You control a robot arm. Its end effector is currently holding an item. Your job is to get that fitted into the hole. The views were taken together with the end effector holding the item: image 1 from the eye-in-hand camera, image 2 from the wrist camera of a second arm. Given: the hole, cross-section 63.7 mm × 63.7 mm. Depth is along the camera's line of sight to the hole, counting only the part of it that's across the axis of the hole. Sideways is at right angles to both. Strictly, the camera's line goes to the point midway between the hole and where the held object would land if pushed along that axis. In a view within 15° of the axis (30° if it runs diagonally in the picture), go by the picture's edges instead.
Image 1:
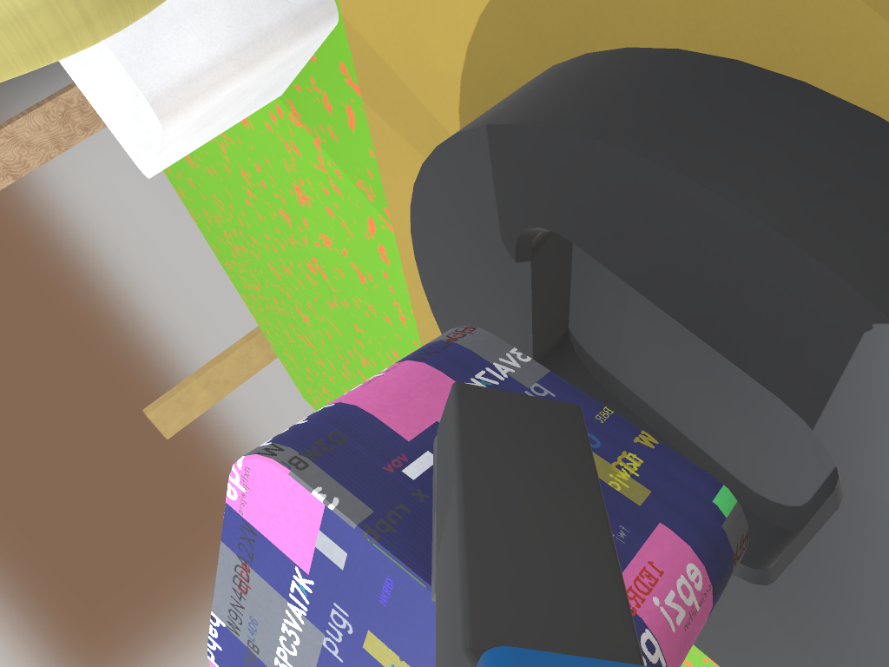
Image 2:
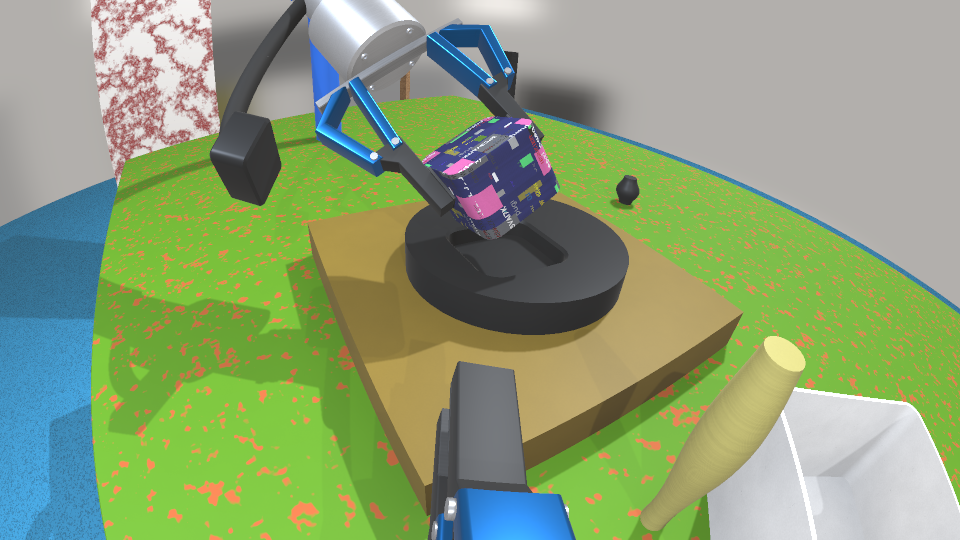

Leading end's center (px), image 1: (538, 522)
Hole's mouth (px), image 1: (645, 417)
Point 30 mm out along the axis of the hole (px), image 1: (528, 524)
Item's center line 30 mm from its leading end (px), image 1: (433, 633)
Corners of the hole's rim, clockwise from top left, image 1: (521, 211), (854, 464), (750, 592), (527, 390)
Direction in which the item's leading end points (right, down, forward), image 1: [0.59, -0.36, 0.72]
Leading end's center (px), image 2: (505, 202)
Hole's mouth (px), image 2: (506, 243)
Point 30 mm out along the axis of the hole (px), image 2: (511, 202)
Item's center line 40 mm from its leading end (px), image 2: (477, 149)
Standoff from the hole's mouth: 29 mm
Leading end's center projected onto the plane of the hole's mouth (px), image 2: (500, 243)
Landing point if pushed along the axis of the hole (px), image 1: (654, 415)
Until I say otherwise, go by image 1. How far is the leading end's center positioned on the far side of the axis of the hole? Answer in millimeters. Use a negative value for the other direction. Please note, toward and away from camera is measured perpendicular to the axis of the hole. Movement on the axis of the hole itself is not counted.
-4
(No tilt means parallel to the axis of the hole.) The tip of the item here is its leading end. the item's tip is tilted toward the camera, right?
no
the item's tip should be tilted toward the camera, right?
yes
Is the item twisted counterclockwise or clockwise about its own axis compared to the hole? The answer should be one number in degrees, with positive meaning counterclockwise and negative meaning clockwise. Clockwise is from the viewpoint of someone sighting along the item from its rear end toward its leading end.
0.0
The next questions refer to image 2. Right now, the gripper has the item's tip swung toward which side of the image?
Right
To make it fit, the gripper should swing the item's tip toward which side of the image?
Left
